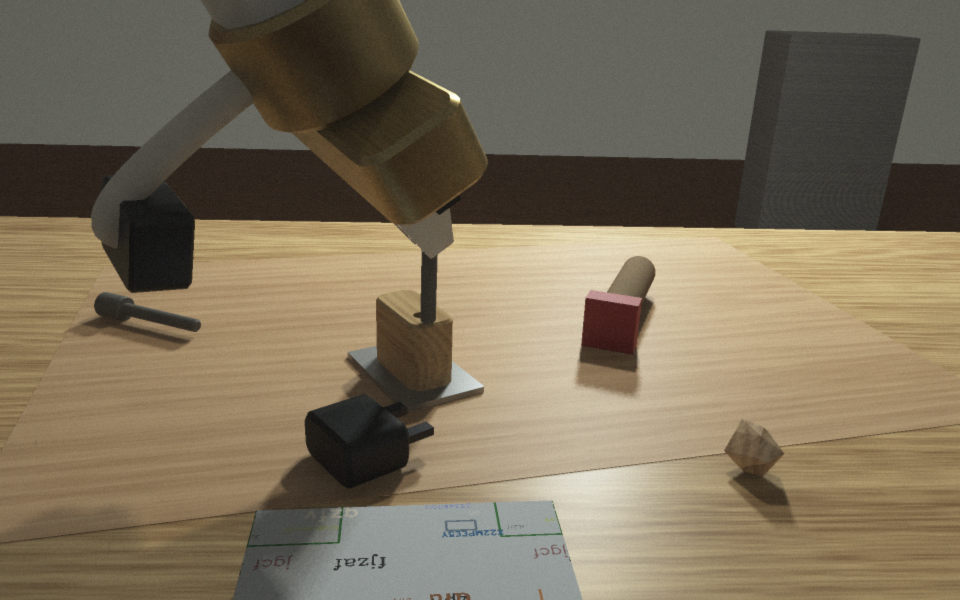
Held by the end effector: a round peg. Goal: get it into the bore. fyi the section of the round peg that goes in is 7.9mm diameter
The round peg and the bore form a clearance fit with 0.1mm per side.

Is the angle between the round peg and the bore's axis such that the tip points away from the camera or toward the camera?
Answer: away
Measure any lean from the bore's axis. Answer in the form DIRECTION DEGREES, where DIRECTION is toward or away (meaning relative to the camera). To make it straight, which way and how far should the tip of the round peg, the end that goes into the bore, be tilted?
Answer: toward 7
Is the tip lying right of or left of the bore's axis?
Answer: right
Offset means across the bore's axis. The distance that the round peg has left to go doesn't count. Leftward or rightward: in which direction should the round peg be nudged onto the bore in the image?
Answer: Leftward
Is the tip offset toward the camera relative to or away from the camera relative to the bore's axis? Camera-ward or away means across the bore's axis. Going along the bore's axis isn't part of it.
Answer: toward
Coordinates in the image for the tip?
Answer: (428, 321)
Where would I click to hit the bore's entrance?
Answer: (420, 315)
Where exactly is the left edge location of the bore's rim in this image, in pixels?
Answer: (413, 315)
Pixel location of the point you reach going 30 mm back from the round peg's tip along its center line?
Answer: (429, 268)
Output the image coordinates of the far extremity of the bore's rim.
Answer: (420, 312)
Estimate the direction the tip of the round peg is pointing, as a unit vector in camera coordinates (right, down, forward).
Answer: [-0.05, 0.87, 0.48]
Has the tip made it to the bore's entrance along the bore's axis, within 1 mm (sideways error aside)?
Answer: yes
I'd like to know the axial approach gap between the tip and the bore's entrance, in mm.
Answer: 0.5 mm
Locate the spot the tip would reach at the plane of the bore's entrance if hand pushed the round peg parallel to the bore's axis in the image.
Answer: (427, 322)
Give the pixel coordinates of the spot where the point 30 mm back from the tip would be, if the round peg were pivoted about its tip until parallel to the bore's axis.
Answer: (428, 265)
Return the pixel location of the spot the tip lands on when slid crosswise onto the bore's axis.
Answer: (420, 314)
